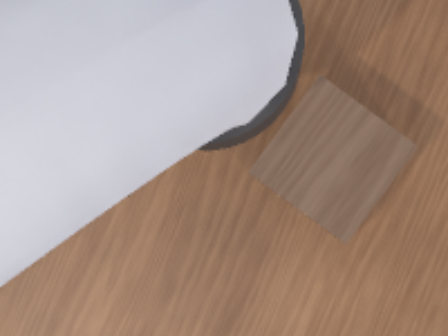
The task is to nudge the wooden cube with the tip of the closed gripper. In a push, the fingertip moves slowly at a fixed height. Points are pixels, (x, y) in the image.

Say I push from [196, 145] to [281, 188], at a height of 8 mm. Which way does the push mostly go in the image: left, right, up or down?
right

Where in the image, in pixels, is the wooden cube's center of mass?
[331, 160]

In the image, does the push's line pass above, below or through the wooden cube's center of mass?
Below it

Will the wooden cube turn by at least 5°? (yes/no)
yes
